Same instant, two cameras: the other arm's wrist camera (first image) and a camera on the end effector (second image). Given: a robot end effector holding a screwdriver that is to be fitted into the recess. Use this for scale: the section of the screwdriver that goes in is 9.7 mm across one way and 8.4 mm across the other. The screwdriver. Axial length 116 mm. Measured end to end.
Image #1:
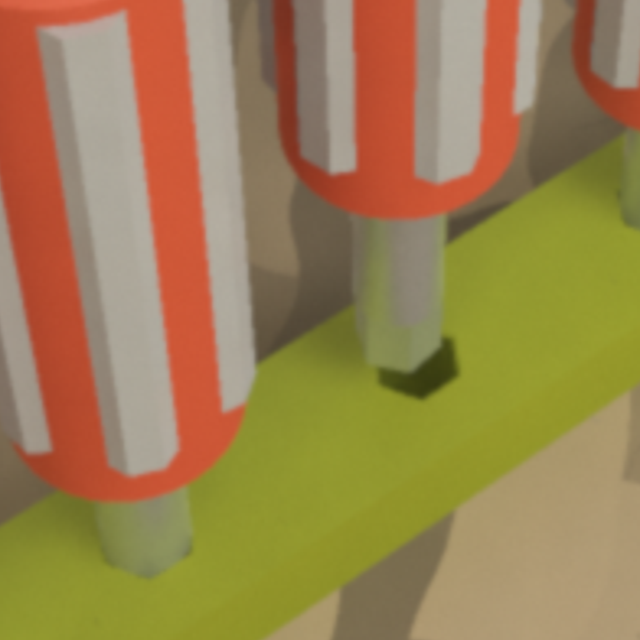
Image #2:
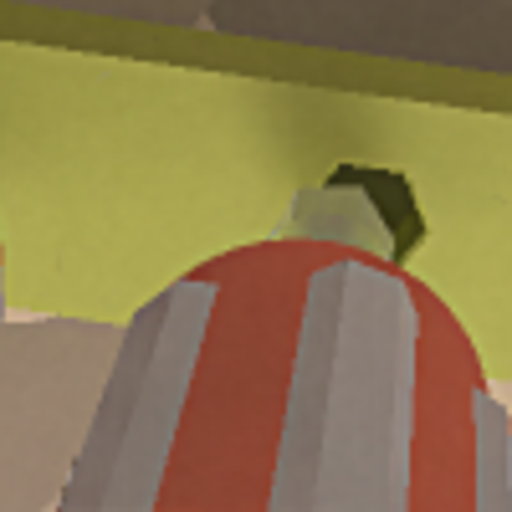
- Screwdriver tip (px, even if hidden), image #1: [398, 339]
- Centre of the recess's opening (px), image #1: [415, 359]
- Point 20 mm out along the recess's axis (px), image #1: [417, 259]
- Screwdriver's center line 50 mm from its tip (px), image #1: [399, 55]
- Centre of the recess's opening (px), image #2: [363, 221]
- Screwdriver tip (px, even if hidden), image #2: [331, 237]
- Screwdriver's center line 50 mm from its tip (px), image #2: [290, 481]
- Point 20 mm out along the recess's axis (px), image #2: [353, 299]
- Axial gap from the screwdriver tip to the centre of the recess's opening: 6 mm
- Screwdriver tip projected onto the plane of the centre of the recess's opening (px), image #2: [335, 214]
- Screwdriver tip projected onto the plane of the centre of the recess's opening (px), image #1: [398, 369]
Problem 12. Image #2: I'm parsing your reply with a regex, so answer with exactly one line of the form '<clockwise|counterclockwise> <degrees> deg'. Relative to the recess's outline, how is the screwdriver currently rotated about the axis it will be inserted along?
counterclockwise 8 deg
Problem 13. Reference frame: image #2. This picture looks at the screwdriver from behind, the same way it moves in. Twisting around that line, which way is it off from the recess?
Counterclockwise.
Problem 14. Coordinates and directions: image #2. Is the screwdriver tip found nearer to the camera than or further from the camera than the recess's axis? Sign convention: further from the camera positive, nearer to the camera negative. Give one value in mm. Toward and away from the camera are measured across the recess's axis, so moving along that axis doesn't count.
0
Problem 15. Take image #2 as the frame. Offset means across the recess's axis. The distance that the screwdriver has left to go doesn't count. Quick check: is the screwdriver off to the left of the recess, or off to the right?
It's off to the left.
